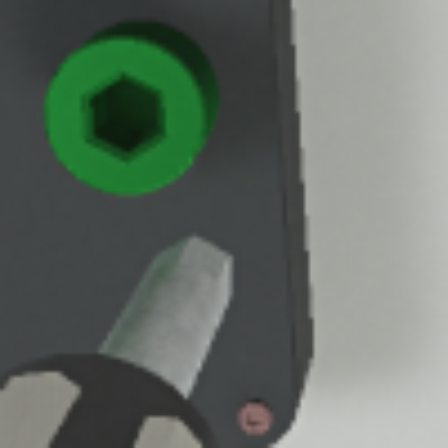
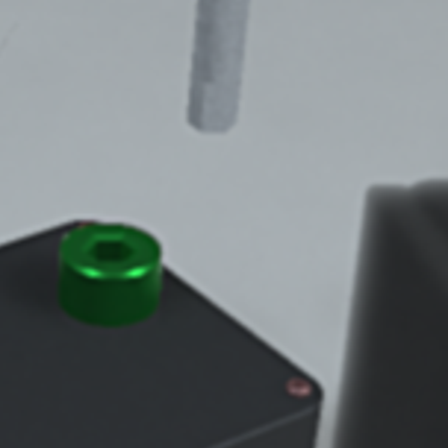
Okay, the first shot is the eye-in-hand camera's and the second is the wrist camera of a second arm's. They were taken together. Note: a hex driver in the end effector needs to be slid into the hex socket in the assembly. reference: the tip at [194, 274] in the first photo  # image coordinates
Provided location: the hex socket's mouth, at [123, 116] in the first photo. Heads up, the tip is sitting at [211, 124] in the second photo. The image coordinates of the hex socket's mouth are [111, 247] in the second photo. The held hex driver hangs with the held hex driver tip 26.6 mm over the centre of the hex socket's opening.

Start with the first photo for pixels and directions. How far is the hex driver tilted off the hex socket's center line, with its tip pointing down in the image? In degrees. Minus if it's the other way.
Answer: 0.0

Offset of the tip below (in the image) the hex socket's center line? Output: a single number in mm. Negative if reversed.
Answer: 10.4

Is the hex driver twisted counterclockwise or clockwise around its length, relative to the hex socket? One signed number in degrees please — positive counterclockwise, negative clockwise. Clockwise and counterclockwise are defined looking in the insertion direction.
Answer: -2.7

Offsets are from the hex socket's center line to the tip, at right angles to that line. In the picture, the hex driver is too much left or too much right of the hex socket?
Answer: Too much right

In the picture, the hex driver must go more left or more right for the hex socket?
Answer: More left
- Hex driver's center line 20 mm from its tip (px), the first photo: [160, 340]
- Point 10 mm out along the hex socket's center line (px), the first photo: [106, 137]
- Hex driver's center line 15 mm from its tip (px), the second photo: [219, 44]
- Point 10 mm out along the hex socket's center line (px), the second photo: [114, 199]
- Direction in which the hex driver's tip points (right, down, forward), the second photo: [0.02, 0.77, 0.64]
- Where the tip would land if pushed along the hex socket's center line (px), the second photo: [198, 256]
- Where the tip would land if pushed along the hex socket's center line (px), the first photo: [230, 204]
